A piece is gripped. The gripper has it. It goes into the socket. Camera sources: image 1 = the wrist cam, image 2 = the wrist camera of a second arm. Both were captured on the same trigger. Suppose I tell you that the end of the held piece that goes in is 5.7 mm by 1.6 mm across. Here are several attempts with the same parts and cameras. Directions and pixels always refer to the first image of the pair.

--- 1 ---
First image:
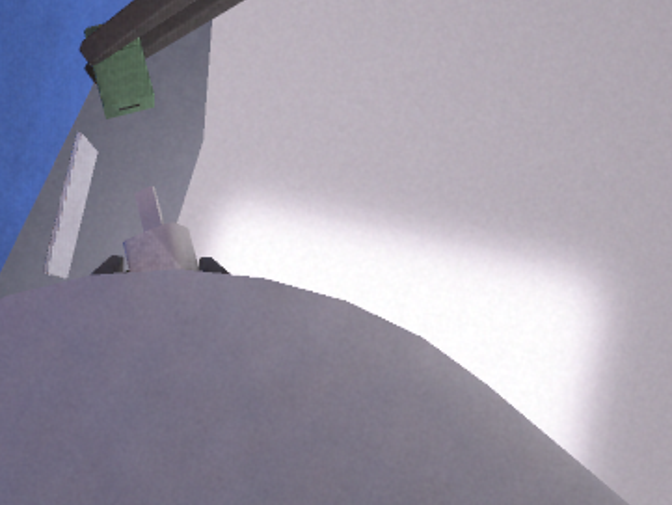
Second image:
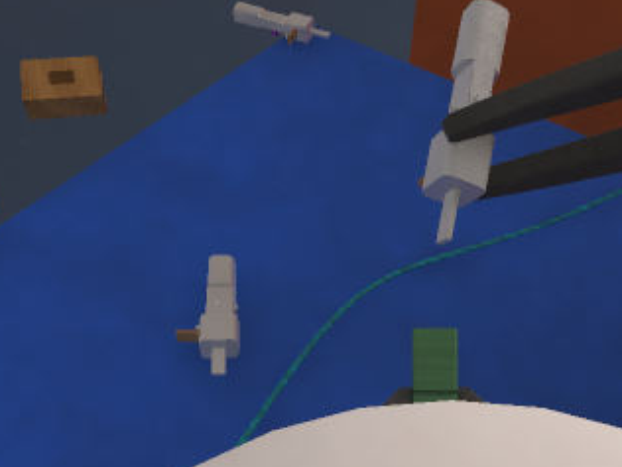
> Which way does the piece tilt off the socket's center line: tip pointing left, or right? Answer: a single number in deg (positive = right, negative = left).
+0.2

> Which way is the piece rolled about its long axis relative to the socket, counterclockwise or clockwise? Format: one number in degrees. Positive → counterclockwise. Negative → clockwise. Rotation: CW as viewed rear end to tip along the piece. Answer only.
+25.8

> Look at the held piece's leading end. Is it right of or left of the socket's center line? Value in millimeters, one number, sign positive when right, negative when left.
-2

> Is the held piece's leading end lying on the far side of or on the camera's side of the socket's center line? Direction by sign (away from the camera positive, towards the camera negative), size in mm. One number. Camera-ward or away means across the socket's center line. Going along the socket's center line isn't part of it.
-2

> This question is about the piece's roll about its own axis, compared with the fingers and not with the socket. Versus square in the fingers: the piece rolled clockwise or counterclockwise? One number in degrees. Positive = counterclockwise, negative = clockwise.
+28.5

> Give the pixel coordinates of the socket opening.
(129, 107)

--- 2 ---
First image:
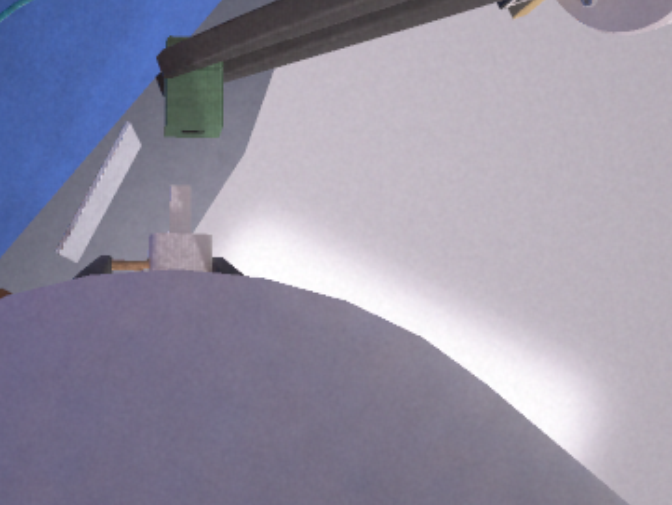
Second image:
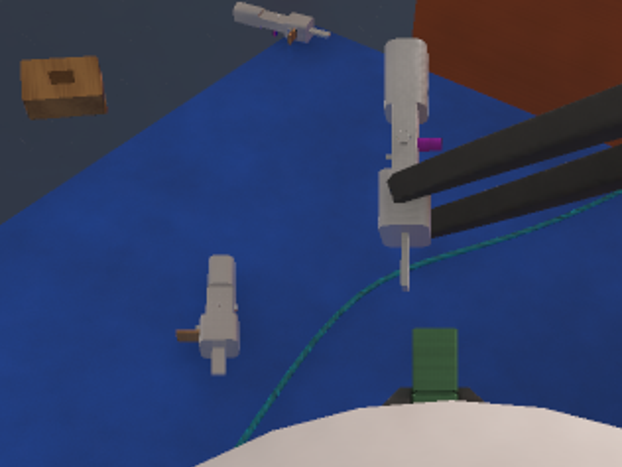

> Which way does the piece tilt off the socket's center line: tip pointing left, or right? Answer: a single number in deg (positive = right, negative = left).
0.0

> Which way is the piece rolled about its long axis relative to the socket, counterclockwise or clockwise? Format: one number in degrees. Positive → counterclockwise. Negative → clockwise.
-3.2

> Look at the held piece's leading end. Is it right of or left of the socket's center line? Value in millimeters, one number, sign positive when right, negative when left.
-3

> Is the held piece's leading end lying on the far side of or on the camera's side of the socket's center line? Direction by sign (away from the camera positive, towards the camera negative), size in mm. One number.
+7

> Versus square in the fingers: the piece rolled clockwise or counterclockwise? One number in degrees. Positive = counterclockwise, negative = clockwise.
-3.9

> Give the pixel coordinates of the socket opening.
(192, 131)

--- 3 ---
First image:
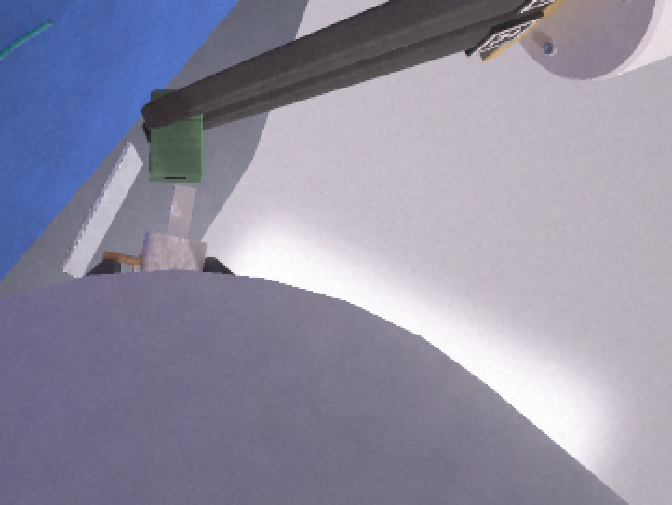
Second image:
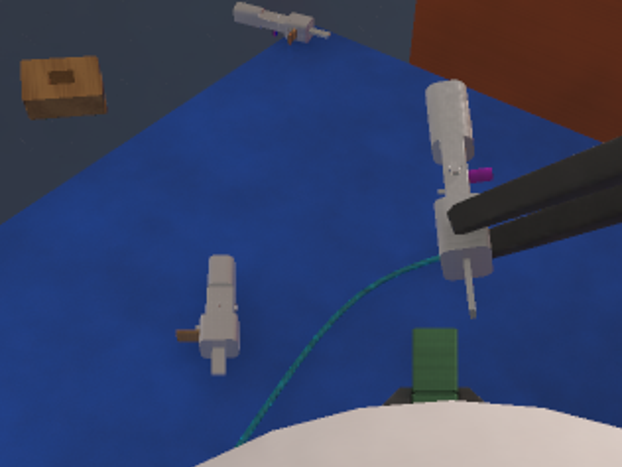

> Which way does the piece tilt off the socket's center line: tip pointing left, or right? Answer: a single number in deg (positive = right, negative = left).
+10.1

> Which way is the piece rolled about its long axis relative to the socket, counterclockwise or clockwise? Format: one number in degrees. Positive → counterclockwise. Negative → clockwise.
-6.2

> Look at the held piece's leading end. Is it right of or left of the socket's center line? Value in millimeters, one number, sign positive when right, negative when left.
+3

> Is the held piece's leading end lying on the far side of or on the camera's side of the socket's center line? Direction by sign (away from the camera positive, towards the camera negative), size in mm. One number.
-9

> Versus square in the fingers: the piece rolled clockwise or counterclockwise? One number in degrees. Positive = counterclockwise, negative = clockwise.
-5.7

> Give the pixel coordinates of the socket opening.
(175, 177)
